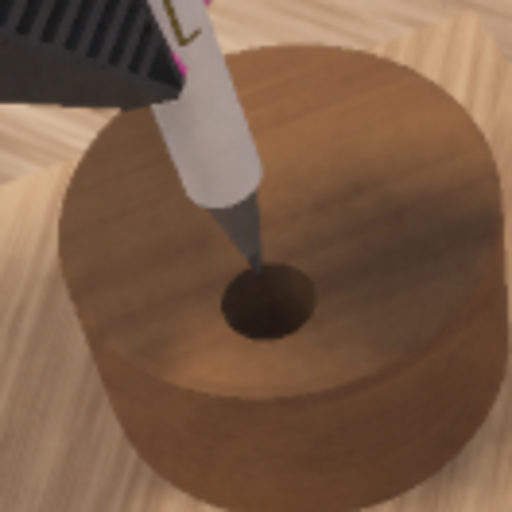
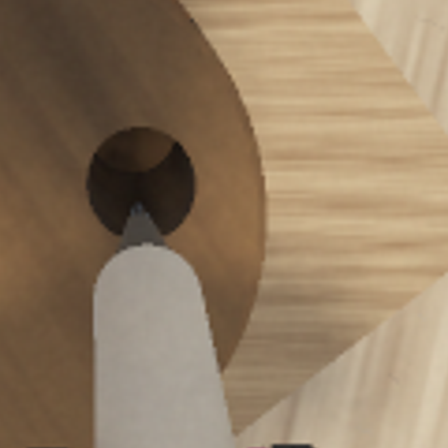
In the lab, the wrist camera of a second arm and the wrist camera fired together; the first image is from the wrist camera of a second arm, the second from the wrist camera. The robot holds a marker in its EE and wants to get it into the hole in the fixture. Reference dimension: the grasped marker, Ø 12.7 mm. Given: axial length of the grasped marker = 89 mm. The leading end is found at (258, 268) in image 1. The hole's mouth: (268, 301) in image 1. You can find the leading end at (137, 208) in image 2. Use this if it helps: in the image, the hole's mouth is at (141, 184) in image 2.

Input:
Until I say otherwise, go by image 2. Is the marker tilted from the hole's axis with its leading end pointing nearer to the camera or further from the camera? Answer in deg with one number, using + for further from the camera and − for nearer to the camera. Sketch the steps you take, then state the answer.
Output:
Leading end at (137, 208)
30 mm back along its center line: (150, 325)
If it were straight, that would be at (149, 297)
The difference has a component of 27.7 px further from the camera
At about 9.57 px/mm, that's 27.7 / 9.57 = 2.9 mm
Its tail end leans asin(2.9 / 30) = 6° that way, so its leading end points nearer to the camera
So: -6
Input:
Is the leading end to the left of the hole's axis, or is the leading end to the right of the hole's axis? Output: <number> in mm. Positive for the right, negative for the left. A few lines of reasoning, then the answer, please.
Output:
Leading end at (137, 208), hole at (141, 184)
Gap along the axis ≈ 8.2 mm
Pushed straight in, it lands at (135, 189)
Its miss has a component of 6.7 px to the left
Scale that way ≈ 6.64 px/mm
Offset = 6.7 / 6.64 = 1.0 mm
So: -1.0
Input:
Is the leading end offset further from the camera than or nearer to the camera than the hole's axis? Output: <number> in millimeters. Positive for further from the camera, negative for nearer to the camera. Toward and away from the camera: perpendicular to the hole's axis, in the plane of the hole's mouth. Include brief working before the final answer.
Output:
Image 2: leading end at (137, 208), hole at (141, 184)
Image 1: leading end at (258, 268), hole at (268, 301)
Let g be the gap along the axis, d the offset away from image 2's camera, and s the offset to the right in image 2
s ≈ -1.0 mm
In image 2 it looks 3.0 mm out along the axis: 0.29 g + 0.96 d + 0.01 s = 3.0
In image 1 it looks 5.8 mm out along the axis: 0.59 g + 0.23 d - 0.77 s = 5.8
Solving: g = 8.3 mm, d = 0.6 mm
So: 0.6
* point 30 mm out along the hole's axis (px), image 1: (243, 193)
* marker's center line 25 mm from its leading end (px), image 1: (222, 175)
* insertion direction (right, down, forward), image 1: [0.03, 0.60, 0.80]
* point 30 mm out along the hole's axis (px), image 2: (153, 261)
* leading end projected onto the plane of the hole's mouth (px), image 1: (265, 296)
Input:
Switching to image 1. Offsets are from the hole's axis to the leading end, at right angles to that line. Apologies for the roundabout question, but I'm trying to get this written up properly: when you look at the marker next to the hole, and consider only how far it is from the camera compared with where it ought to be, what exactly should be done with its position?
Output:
Move it closer to the camera
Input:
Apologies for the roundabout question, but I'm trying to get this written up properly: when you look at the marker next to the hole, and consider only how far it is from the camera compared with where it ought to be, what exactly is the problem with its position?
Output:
It's too far from the camera
